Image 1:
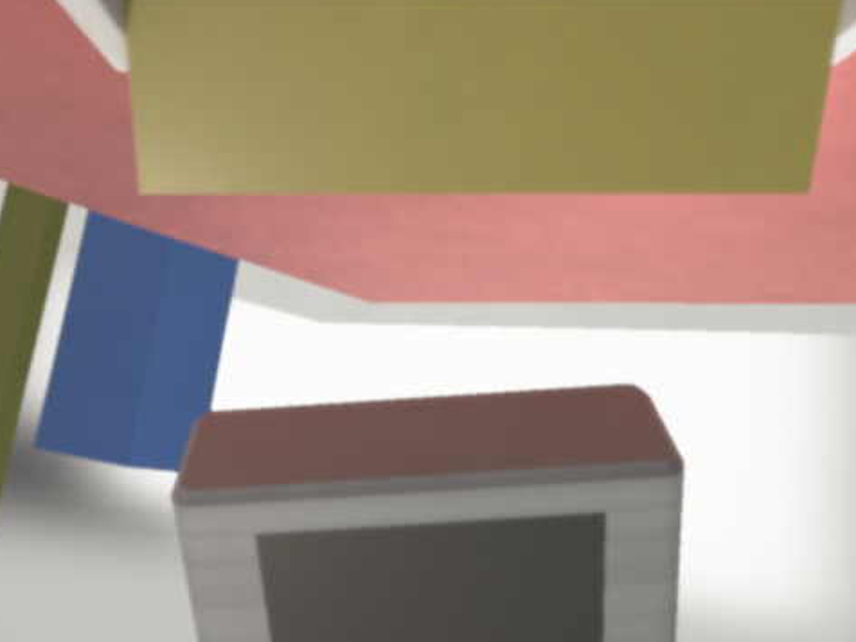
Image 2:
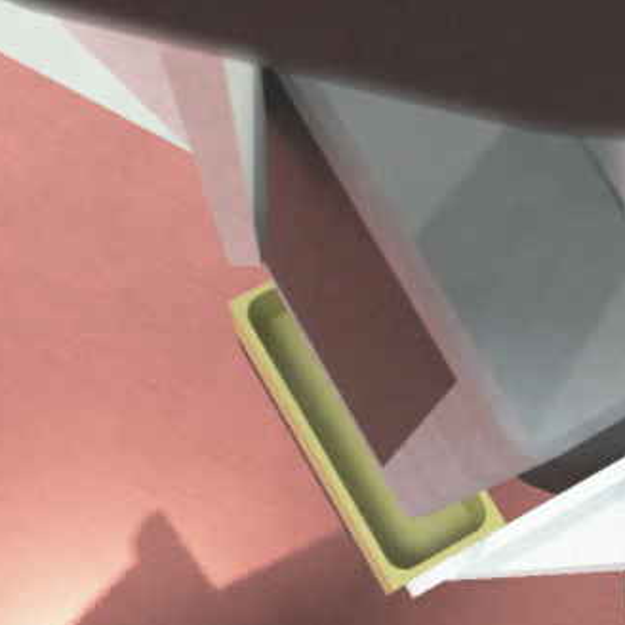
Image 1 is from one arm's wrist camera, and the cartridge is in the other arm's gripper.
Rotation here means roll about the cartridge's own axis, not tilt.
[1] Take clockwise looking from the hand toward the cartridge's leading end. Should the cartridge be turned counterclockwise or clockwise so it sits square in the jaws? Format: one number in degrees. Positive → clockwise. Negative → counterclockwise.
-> 29

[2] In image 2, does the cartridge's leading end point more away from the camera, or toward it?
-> away
